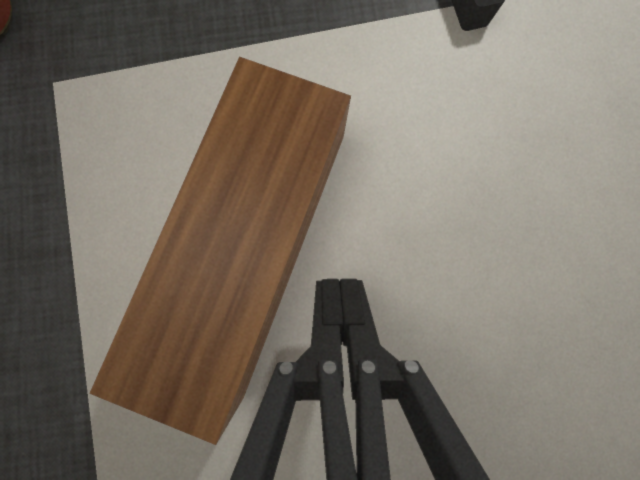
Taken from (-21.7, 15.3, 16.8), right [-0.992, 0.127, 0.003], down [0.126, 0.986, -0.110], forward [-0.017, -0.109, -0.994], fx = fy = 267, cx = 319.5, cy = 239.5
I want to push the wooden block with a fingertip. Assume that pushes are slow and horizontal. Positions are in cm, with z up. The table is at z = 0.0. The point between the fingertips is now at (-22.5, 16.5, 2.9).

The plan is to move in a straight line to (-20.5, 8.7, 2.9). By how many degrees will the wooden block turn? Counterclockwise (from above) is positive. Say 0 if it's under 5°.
21

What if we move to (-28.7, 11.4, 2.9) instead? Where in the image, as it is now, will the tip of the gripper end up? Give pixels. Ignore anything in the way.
(440, 179)

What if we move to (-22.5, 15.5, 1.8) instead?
(335, 270)
